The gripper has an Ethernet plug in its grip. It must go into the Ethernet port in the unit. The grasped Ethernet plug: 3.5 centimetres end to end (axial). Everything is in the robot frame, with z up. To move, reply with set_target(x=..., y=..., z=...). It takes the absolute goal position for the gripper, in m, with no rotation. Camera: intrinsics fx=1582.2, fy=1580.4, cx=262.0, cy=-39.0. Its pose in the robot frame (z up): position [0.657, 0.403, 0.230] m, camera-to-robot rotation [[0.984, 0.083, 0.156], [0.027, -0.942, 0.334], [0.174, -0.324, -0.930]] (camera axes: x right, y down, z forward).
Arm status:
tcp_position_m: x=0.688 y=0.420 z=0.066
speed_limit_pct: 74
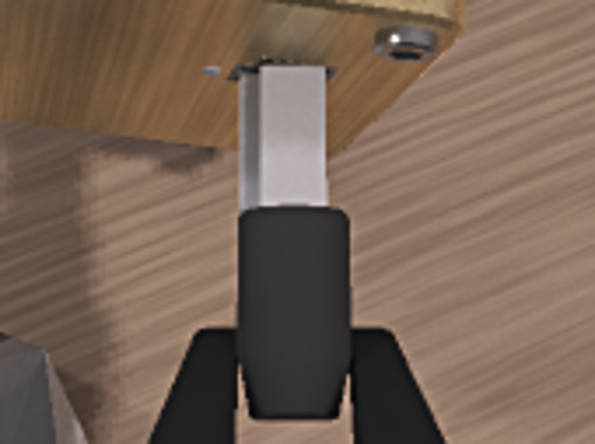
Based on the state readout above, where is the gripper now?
x=0.688 y=0.420 z=0.066
